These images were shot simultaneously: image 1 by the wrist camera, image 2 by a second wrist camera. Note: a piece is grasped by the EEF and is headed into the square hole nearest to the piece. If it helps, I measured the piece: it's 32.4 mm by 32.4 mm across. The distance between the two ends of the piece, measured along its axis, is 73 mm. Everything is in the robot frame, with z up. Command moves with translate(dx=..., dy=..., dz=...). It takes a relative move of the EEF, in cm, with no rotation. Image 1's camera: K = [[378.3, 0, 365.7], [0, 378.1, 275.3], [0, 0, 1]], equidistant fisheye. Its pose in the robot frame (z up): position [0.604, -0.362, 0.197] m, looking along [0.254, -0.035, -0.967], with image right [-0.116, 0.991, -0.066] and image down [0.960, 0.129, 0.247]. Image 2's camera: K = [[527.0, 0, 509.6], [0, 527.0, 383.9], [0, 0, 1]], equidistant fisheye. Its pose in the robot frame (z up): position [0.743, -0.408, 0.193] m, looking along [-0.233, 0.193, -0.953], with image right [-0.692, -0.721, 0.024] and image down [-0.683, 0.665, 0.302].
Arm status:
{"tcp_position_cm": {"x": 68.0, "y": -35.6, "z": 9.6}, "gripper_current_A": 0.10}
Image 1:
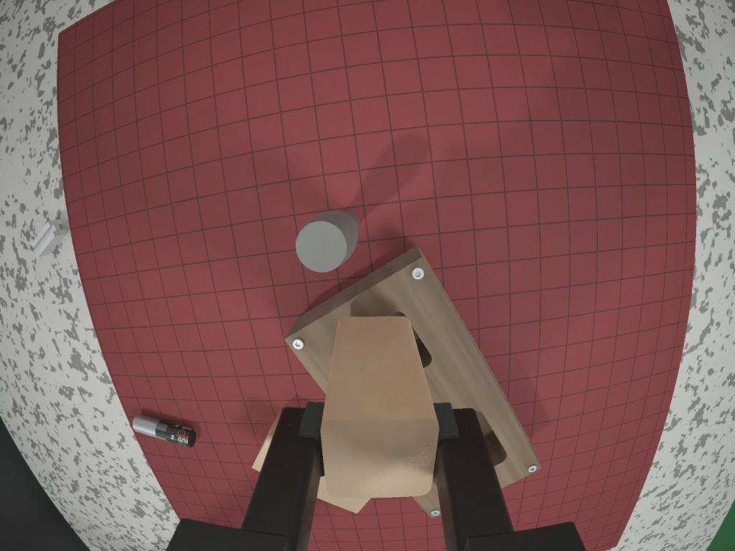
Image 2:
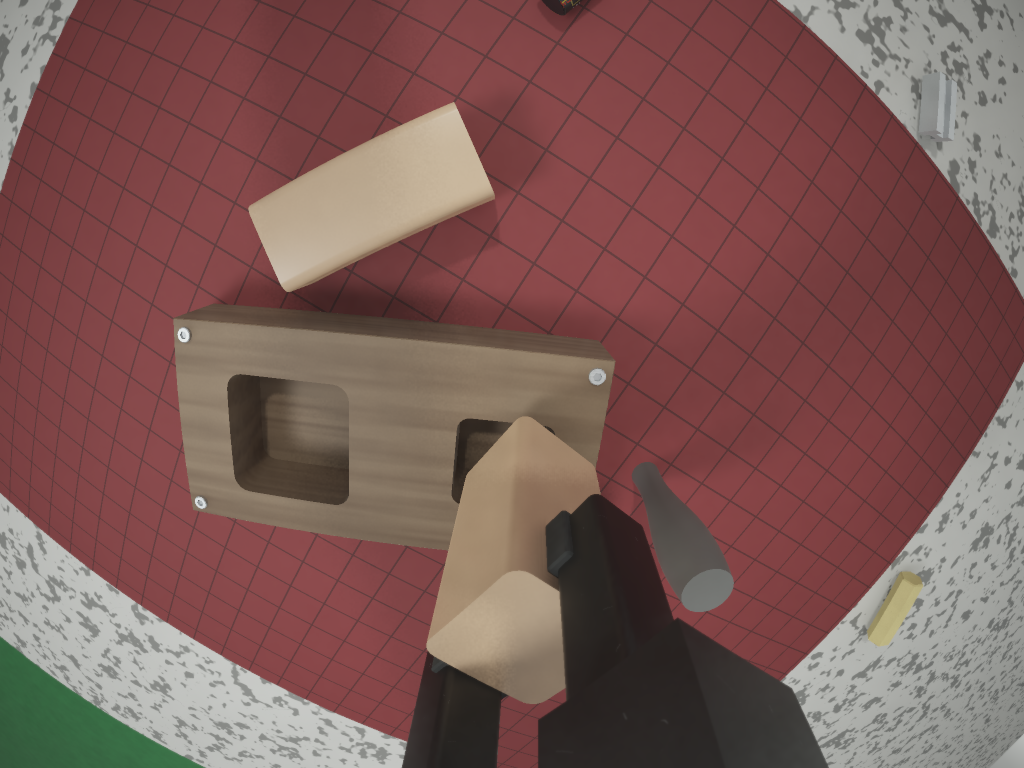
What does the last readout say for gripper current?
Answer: 0.10 A

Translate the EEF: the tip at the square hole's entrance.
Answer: translate(dx=0.5, dy=0.7, dz=-1.0)
